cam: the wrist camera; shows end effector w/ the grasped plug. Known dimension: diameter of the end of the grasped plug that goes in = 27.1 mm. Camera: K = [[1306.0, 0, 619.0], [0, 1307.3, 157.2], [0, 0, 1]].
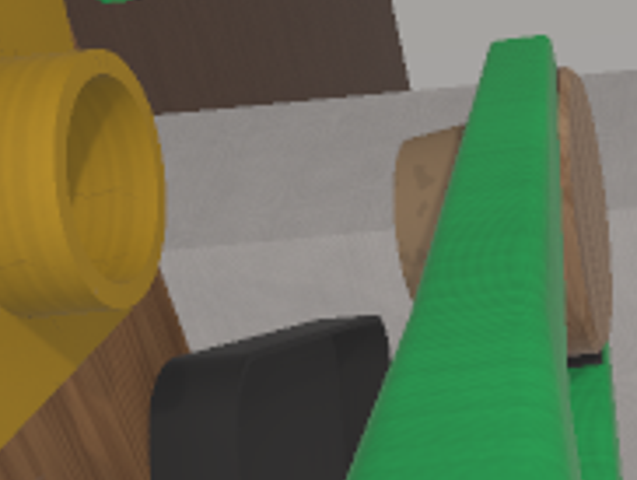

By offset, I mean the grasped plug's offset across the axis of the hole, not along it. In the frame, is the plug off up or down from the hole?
down
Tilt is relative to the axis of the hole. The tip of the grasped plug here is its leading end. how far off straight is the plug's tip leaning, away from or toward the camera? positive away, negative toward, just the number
+3.5°
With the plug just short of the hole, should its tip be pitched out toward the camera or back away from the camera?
Out toward the camera
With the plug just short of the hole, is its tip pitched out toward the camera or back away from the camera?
Back away from the camera
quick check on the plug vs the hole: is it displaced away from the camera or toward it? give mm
away from the camera, 7 mm
